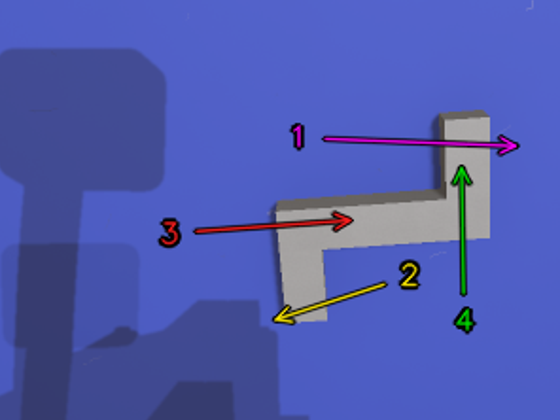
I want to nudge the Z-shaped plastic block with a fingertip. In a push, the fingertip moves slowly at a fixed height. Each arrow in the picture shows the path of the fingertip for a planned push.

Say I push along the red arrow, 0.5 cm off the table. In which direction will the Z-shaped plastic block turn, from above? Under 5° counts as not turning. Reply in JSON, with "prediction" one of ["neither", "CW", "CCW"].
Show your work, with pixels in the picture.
The push goes from (196, 231) to (350, 220).
In the picture, it goes mostly right.
The center of mass is at (382, 218).
The push's line passes through the center of mass.
Pushing right, through the center of mass, slides it with almost no turn.
Answer: {"prediction": "neither"}
